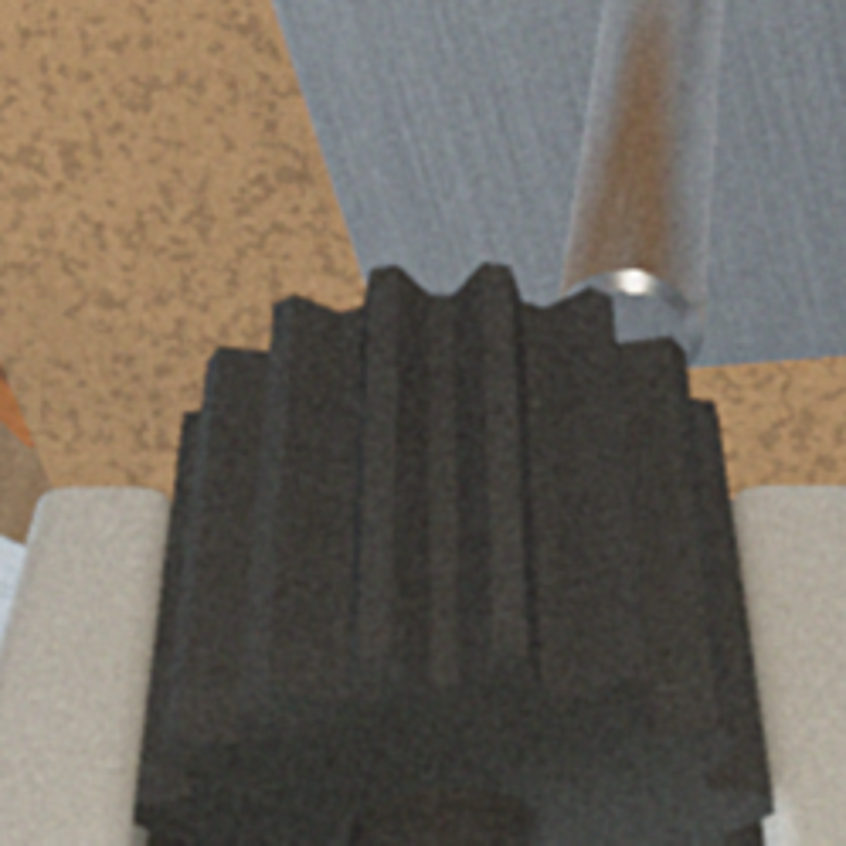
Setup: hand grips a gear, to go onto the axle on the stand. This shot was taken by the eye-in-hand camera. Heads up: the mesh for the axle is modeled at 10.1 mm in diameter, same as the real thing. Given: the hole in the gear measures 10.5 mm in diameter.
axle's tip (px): (628, 339)
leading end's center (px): (450, 449)
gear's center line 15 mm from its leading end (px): (452, 690)
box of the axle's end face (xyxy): [566, 289, 690, 387]
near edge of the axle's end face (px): (636, 290)
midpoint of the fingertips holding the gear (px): (451, 543)
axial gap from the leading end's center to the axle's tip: 0.018 m
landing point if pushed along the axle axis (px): (491, 245)
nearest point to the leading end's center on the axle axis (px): (605, 554)
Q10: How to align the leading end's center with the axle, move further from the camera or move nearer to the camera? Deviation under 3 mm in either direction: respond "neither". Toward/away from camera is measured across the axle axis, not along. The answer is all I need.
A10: further
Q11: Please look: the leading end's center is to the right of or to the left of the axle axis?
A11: left
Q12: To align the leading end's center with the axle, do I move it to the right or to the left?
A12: right
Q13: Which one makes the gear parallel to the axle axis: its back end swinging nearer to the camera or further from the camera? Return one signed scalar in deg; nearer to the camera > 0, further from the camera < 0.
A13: 7
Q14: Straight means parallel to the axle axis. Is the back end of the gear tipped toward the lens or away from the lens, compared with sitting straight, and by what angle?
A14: Away from the lens, 7°
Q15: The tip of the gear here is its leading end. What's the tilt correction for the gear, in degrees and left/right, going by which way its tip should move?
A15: 10° right
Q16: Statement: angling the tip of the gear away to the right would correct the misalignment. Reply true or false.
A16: true
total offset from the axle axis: 0.012 m
